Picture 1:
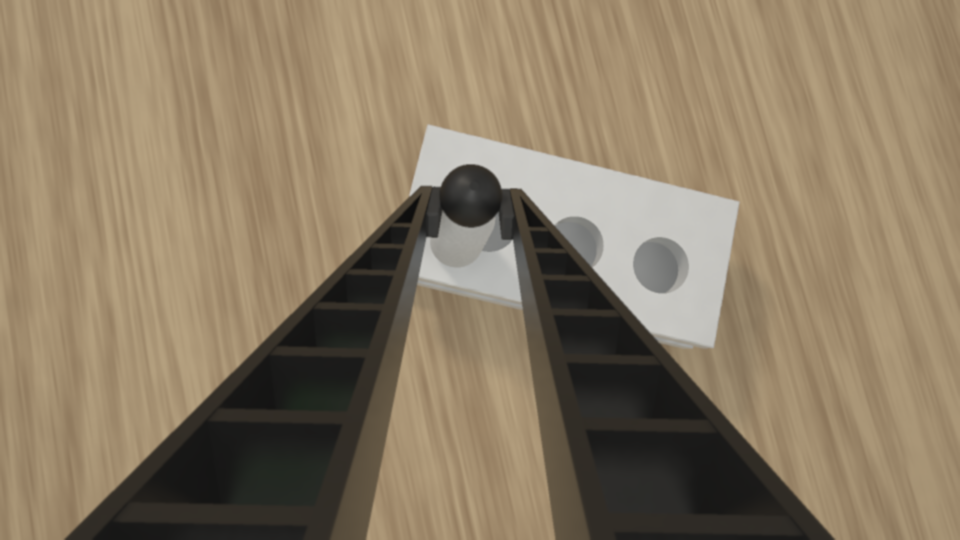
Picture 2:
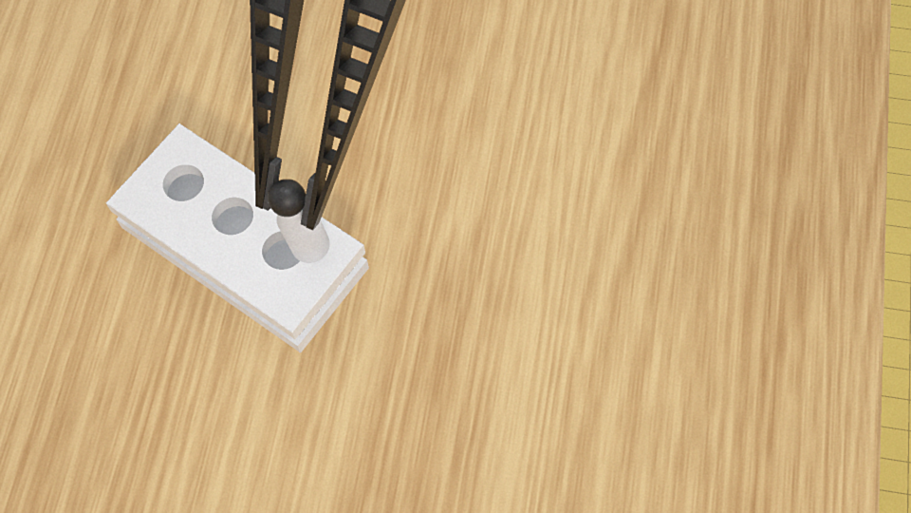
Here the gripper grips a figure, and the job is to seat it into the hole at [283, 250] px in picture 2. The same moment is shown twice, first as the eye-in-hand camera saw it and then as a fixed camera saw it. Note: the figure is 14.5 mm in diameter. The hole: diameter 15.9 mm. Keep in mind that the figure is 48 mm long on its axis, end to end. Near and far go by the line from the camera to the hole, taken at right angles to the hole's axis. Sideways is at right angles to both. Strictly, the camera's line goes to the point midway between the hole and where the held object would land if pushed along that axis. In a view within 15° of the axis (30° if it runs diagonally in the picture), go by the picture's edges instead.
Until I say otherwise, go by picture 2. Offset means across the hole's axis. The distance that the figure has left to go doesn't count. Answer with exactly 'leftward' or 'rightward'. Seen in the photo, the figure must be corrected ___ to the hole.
leftward
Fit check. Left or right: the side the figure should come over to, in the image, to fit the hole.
Left
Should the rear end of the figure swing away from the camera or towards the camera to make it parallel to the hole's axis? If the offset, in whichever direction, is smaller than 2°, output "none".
none
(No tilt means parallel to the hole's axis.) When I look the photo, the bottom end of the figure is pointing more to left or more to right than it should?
right
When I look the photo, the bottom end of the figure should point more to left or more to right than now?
left
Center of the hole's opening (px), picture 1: [489, 223]
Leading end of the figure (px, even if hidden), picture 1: [456, 241]
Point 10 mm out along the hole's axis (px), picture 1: [492, 215]
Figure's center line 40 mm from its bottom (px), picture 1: [470, 198]
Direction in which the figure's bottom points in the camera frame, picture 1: [-0.11, 0.18, 0.98]
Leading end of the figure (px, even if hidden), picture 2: [310, 245]
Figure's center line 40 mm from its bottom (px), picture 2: [287, 199]
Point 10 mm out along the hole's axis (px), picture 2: [278, 238]
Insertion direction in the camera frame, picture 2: [0.03, 0.41, 0.91]
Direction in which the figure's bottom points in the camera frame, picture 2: [0.09, 0.39, 0.92]
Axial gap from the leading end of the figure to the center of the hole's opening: 0.6 mm
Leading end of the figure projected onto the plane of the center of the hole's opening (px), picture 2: [311, 246]
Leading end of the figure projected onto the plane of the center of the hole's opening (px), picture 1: [456, 242]
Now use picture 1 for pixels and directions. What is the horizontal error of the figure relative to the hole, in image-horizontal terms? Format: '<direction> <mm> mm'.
left 9.0 mm
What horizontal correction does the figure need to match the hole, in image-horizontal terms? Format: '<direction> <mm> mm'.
right 9.0 mm
